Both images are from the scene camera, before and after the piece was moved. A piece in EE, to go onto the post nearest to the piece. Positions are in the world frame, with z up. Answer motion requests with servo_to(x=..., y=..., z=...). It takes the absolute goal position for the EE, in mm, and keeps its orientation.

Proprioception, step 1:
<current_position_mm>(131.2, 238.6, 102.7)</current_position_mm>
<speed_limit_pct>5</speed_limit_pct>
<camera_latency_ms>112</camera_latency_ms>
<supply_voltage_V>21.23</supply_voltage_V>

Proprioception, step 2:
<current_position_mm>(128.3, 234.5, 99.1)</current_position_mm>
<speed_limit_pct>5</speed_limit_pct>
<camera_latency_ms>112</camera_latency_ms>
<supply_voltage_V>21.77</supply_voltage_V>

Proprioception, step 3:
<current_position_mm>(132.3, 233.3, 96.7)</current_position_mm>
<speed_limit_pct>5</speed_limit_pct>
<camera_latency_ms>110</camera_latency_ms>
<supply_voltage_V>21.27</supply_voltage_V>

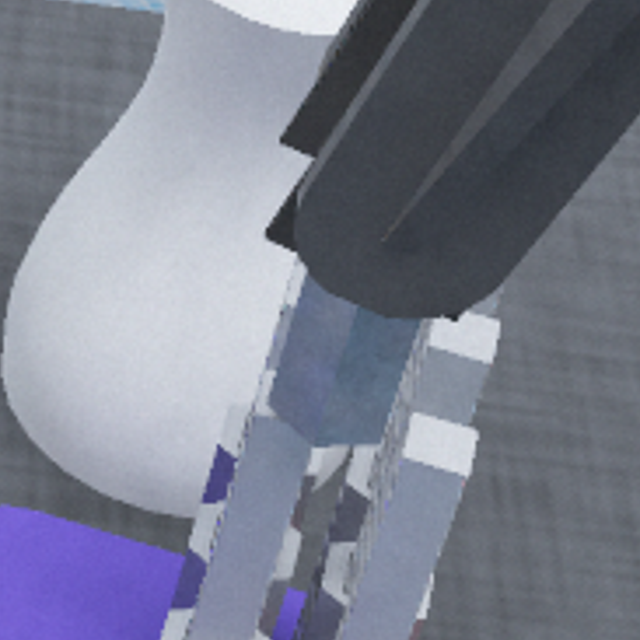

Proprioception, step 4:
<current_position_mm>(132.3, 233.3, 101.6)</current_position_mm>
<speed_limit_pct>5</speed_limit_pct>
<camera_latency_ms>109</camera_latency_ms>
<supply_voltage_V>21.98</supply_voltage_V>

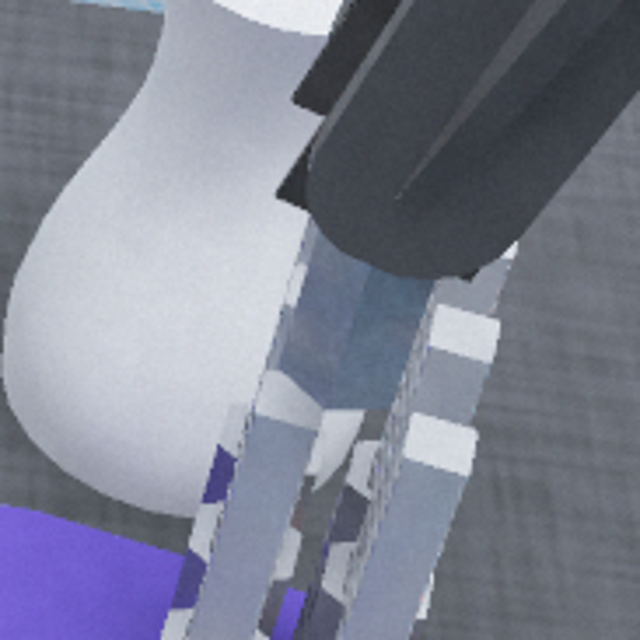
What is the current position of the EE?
(132.3, 233.3, 101.6)
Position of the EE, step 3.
(132.3, 233.3, 96.7)
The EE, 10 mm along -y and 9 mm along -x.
servo_to(x=123.3, y=223.3, z=101.6)
